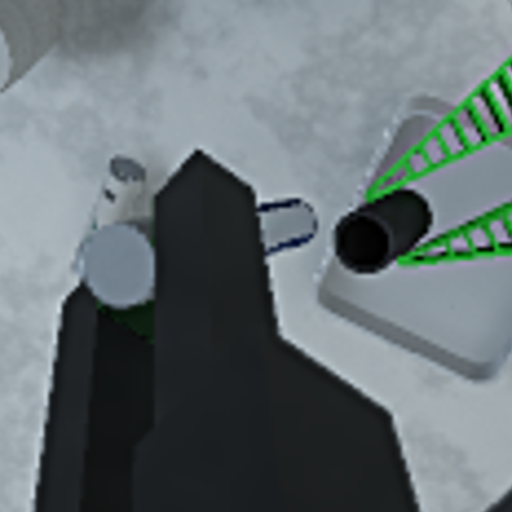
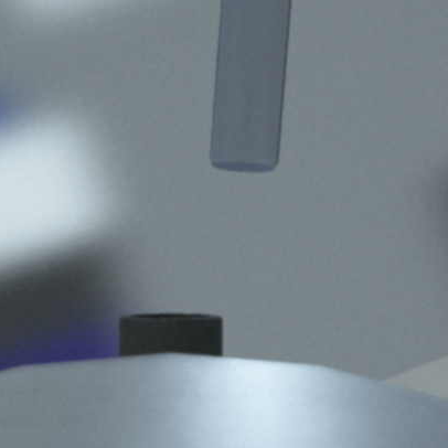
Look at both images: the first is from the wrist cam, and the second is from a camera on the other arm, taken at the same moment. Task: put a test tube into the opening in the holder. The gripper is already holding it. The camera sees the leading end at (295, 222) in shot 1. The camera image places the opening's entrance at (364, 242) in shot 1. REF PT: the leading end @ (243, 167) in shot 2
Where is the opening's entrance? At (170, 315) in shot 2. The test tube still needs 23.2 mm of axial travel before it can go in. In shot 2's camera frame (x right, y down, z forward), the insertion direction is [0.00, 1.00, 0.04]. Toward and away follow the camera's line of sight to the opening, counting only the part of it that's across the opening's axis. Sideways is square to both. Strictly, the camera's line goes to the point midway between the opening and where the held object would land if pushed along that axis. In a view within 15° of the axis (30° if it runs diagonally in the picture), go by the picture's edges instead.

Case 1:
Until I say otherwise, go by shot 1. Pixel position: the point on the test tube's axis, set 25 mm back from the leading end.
(255, 231)
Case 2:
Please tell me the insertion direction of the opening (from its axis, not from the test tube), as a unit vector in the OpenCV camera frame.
[0.42, -0.04, 0.91]
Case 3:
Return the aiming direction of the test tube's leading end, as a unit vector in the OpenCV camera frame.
[0.44, 0.03, 0.90]
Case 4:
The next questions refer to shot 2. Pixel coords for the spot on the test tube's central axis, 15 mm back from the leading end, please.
(250, 71)
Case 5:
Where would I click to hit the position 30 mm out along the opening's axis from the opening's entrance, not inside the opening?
(170, 116)
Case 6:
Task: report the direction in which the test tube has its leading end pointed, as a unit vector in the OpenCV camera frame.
[-0.07, 1.00, 0.05]
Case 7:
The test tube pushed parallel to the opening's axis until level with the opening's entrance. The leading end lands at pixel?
(242, 313)
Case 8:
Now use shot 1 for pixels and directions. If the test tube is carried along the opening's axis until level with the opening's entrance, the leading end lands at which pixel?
(325, 207)
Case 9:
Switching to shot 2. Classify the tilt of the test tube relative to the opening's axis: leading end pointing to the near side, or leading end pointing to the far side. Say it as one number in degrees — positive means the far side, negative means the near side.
0.6
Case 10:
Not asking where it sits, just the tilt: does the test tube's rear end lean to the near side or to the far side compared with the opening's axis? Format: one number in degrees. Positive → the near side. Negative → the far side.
0.6
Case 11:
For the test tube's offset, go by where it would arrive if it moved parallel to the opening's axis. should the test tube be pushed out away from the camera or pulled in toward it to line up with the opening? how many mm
pulled in toward the camera, 5 mm
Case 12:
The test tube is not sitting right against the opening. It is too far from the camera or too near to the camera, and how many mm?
Too far from the camera, by 5 mm.
